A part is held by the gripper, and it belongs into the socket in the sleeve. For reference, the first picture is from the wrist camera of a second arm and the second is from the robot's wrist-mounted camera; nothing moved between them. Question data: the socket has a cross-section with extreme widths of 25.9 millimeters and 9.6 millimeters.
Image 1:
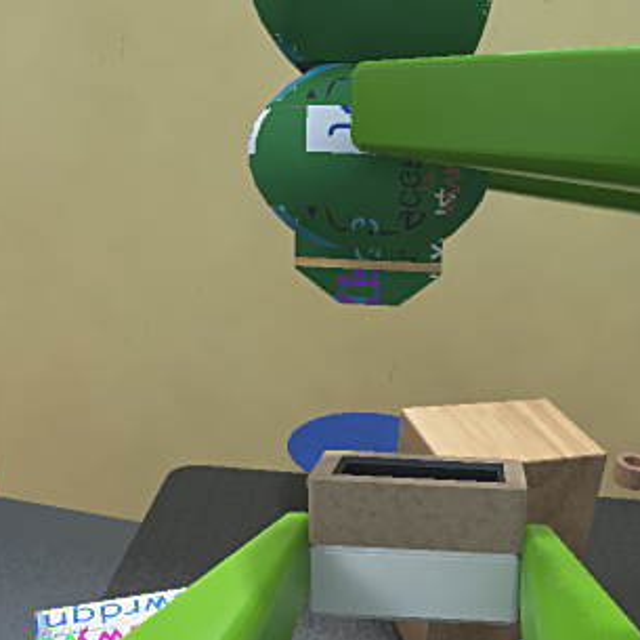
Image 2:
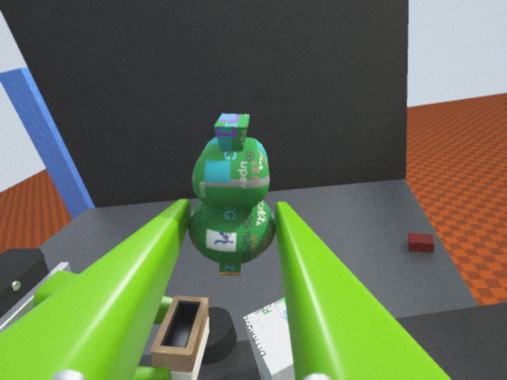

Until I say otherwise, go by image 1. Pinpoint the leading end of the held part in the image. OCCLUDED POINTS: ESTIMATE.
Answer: (369, 304)
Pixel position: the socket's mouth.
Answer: (420, 468)
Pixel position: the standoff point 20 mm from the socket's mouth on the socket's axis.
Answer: (425, 347)
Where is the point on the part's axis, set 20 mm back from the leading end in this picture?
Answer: (371, 187)
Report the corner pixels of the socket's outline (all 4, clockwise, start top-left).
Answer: (347, 457), (497, 464), (499, 480), (338, 472)
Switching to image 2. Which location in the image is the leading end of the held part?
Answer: (232, 268)
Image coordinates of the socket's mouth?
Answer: (182, 321)
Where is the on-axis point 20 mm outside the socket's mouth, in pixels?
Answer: (179, 288)
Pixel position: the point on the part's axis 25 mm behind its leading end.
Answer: (232, 222)
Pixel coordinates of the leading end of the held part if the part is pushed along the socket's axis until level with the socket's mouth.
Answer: (231, 307)
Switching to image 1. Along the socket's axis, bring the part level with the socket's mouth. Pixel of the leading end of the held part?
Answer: (367, 434)
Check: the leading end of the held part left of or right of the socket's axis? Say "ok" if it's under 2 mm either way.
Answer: left
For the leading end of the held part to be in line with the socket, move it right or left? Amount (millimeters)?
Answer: 9.6 mm right
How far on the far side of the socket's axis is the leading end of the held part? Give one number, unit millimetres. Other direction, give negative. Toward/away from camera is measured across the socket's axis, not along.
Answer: 23.2
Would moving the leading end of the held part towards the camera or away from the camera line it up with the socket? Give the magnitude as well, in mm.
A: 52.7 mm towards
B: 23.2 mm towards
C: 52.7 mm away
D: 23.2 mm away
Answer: B
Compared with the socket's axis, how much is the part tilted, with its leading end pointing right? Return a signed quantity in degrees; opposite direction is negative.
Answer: 0
